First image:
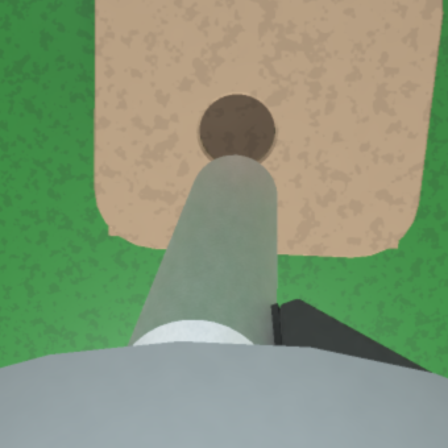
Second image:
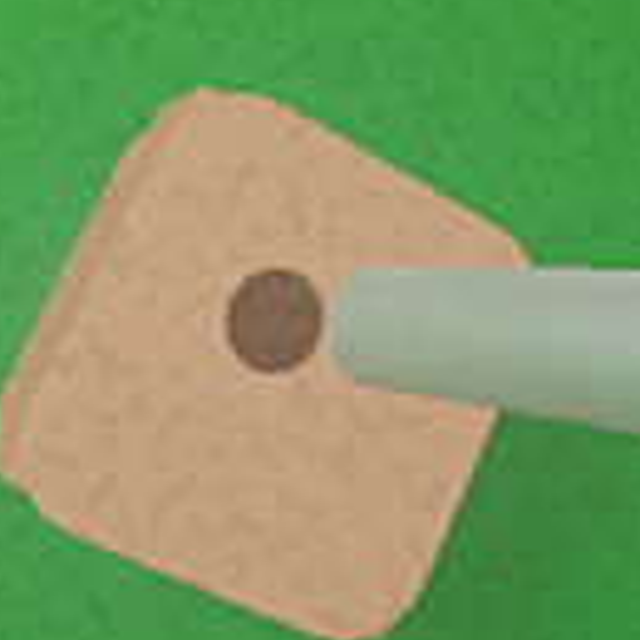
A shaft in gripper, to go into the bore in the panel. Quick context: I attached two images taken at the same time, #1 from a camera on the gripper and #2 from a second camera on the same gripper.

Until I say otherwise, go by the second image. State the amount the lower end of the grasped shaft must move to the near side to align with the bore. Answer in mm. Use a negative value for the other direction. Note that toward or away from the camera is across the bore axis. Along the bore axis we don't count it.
0
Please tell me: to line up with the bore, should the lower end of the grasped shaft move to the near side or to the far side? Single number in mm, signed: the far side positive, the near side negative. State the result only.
0
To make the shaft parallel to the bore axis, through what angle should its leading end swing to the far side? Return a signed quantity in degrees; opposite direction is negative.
+8
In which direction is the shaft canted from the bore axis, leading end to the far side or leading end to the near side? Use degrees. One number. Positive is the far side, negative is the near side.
-8
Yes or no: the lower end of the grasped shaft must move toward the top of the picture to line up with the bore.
no
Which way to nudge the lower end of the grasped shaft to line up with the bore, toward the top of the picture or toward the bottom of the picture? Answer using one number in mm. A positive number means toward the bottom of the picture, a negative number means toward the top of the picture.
+1
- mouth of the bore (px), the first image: [237, 131]
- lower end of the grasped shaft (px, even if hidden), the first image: [234, 195]
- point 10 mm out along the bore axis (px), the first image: [237, 143]
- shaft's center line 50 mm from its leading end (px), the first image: [221, 264]
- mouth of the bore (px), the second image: [278, 321]
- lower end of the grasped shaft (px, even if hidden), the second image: [373, 326]
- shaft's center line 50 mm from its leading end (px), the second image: [591, 346]
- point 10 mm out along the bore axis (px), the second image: [296, 324]
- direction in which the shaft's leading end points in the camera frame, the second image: [-0.51, 0.02, 0.86]
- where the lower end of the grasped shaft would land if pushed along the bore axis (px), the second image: [280, 315]
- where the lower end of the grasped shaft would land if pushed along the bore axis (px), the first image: [232, 132]
